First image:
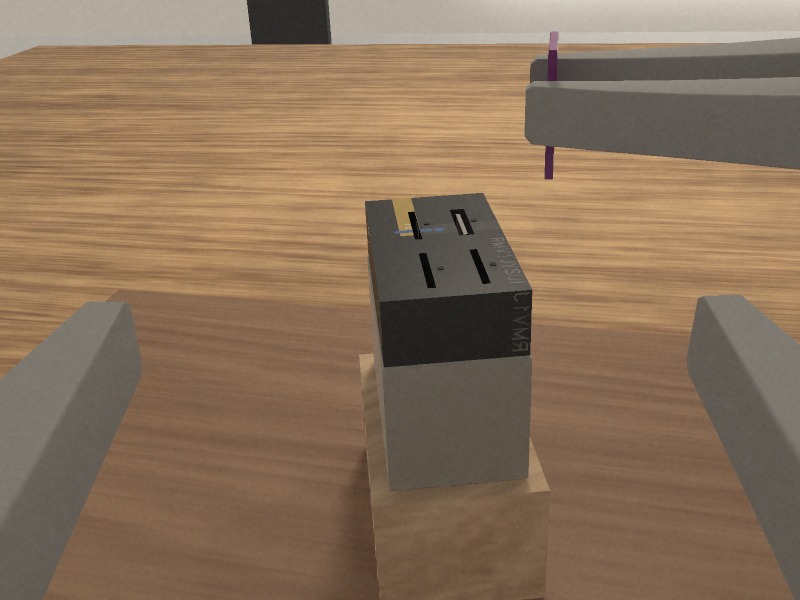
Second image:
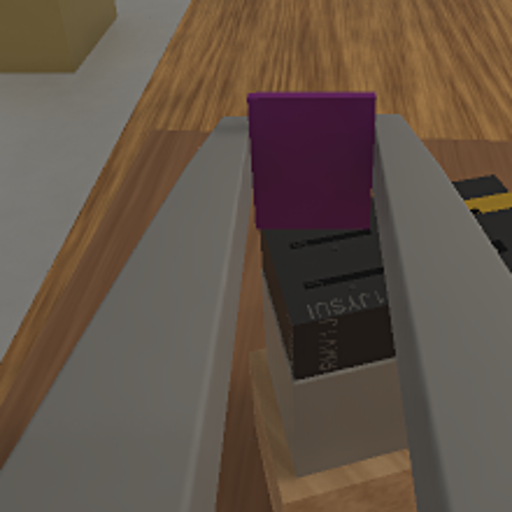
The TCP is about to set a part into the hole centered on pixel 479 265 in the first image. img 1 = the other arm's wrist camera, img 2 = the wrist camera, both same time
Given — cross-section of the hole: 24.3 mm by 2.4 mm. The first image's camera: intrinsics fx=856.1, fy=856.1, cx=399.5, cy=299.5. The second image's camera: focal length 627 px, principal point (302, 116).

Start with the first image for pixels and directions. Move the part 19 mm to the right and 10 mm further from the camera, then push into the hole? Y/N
No. That move goes the wrong way. Twist the part 15° anticlockwise, as seen from its upper end. Move the part 19 mm to the left and 10 mm further from the camera. Then slide it straight in.
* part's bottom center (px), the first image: (549, 164)
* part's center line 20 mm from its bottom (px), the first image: (552, 88)
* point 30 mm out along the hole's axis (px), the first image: (479, 168)
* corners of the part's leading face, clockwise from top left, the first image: (546, 150), (554, 150), (552, 179), (544, 179)
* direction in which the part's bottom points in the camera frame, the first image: [0.05, 0.89, 0.46]
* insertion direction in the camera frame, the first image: [0.04, 0.89, 0.46]
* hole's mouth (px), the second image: (347, 277)
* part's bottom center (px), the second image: (312, 226)
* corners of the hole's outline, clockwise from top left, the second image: (302, 283), (389, 265), (392, 271), (305, 289)
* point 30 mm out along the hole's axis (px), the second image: (350, 187)
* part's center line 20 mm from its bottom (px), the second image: (312, 147)
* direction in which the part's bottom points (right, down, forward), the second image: [0.01, 0.86, 0.51]
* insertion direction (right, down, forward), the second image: [0.02, 0.86, 0.51]
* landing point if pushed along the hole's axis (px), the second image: (313, 336)
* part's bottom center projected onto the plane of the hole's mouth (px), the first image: (544, 282)

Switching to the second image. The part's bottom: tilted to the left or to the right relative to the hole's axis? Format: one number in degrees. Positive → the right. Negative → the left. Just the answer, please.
0
